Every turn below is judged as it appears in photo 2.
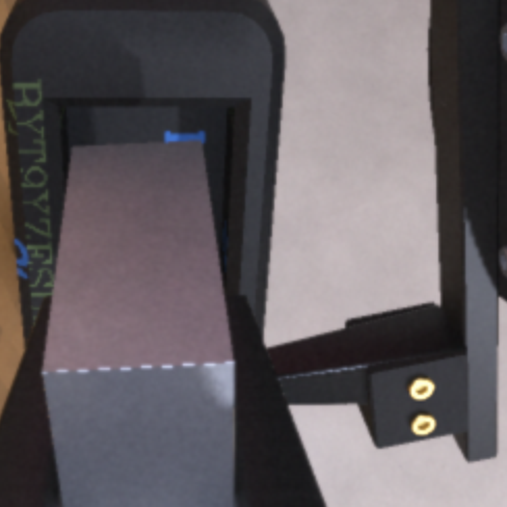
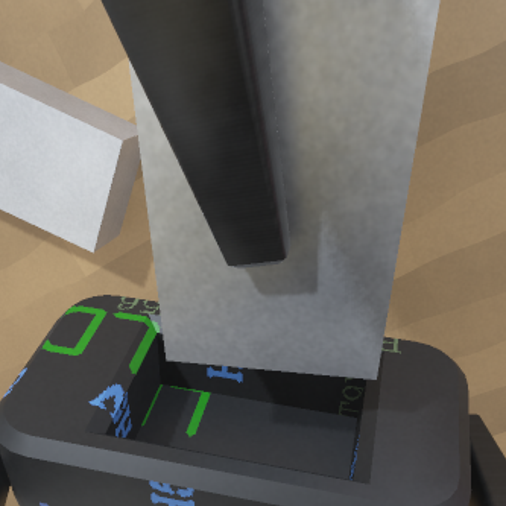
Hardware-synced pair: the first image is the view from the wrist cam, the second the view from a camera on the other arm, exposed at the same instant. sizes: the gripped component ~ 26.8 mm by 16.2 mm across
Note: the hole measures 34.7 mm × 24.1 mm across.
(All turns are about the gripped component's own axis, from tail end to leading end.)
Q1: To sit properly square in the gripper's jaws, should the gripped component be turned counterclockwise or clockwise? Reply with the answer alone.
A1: Clockwise
